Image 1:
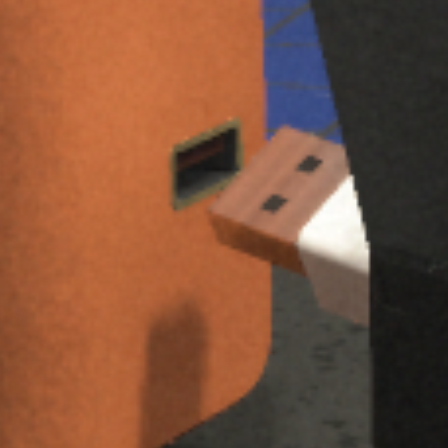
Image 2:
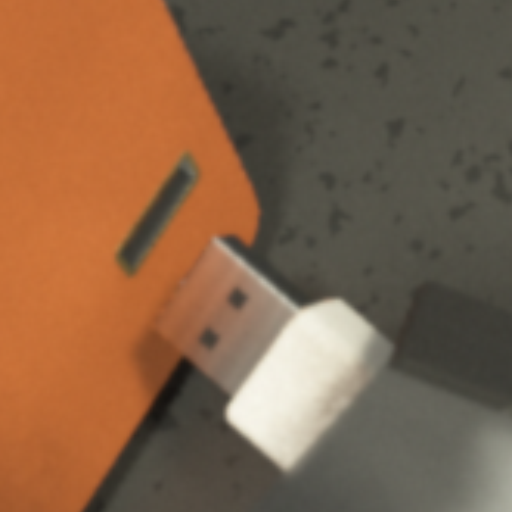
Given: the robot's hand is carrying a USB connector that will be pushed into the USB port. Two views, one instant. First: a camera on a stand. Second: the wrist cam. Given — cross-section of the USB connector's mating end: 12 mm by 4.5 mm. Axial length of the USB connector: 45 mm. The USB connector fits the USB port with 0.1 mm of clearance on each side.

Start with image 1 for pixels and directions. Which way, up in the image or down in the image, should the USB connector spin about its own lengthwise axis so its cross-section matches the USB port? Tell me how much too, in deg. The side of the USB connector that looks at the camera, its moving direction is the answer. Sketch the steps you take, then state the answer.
Across its tip, its midline runs from (210, 227) to (289, 139)
Matched to the USB port, that would run from (206, 196) to (292, 170)
So it's rolled about 33° down in the image
=> 33° up
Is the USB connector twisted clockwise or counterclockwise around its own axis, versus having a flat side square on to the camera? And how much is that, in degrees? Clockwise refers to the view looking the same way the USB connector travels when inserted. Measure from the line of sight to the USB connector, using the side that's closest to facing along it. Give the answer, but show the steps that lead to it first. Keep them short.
Across its tip, its midline runs from (210, 227) to (289, 139)
Square to the camera, that would run from (226, 244) to (273, 122)
So it's rolled about 33° clockwise
=> 33° clockwise
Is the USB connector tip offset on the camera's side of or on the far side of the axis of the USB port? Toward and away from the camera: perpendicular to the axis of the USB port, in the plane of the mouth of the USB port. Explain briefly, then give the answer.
Image 1: tip at (250, 183), USB port at (207, 163)
Image 2: tip at (192, 279), USB port at (158, 214)
Let g be the gap along the axis, d the offset away from image 1's camera, and s the offset downward in image 1
s ≈ 1.4 mm
In image 1 it looks 4.0 mm out along the axis: 0.88 g + 0.48 d = 4.0
In image 2 it looks 4.4 mm across the axis (down is positive): -0.86 d + 0.52 s = 4.4
Solving: g = 6.9 mm, d = -4.3 mm
=> Camera's side
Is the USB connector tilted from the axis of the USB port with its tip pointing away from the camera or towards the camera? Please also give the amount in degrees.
9° away
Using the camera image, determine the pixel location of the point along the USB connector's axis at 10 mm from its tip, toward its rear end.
(335, 215)
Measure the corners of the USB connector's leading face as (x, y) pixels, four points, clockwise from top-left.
(282, 122), (295, 156), (217, 243), (203, 210)
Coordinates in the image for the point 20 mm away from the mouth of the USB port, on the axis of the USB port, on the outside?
(402, 183)
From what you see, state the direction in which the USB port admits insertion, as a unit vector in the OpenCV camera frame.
[-0.82, -0.08, 0.57]
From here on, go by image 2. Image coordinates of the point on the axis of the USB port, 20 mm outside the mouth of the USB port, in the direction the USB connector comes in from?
(325, 296)
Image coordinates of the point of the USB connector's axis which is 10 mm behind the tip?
(265, 342)
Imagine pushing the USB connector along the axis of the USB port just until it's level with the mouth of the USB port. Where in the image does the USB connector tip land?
(134, 250)
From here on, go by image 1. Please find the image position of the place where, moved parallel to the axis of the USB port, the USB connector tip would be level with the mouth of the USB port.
(183, 176)
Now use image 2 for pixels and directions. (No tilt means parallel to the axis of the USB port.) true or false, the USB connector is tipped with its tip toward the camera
true
